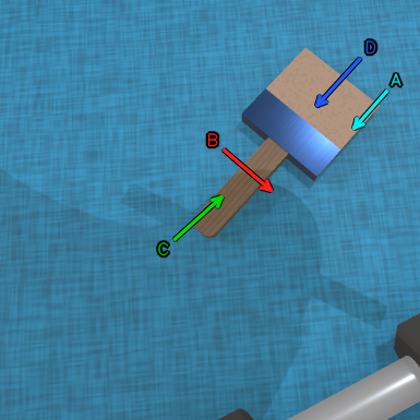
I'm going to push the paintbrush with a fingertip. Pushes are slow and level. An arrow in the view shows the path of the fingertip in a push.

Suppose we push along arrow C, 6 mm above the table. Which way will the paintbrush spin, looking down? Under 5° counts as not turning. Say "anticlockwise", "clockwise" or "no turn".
no turn
